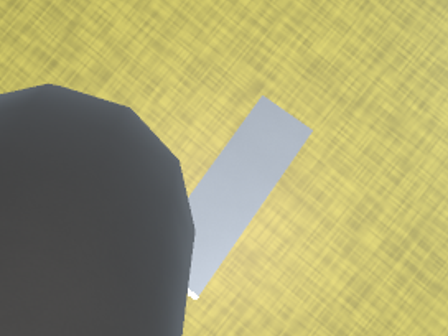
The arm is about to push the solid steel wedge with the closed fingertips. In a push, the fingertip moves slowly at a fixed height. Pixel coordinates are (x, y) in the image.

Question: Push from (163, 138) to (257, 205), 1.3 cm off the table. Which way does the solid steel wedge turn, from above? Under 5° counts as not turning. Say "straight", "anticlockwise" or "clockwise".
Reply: clockwise
